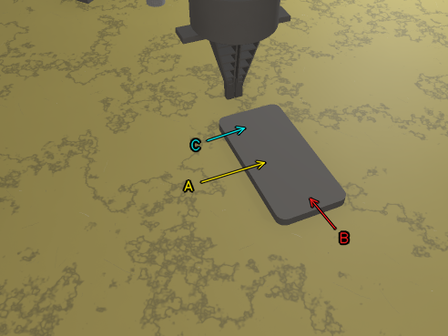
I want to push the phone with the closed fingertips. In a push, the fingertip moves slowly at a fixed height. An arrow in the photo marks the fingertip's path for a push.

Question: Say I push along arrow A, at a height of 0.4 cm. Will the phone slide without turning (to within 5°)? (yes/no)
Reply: yes

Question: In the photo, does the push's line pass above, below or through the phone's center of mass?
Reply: Through it

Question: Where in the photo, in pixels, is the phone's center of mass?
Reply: [277, 158]

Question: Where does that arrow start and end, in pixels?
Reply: From [201, 182] to [264, 162]
